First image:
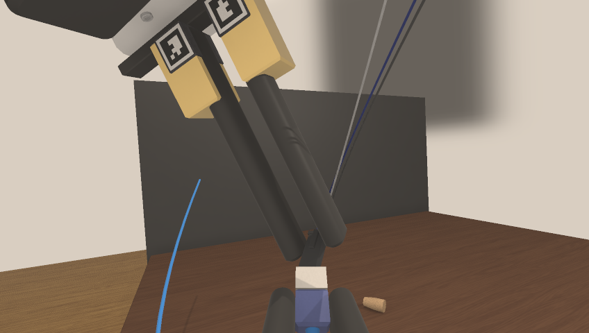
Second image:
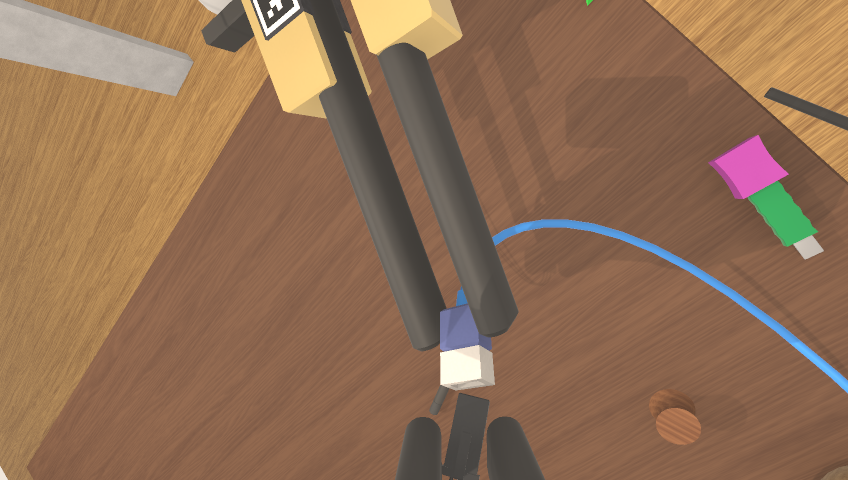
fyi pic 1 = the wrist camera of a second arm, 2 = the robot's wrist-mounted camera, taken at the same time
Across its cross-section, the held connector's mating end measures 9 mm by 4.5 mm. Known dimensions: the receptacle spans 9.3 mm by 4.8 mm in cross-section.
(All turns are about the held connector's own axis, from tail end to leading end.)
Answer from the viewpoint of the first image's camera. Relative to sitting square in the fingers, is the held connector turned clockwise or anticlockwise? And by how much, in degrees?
7° clockwise

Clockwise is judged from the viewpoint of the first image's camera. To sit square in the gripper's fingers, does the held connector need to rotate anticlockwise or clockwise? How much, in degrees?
7° anticlockwise

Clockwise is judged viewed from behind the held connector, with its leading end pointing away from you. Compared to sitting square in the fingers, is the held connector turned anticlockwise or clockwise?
anticlockwise
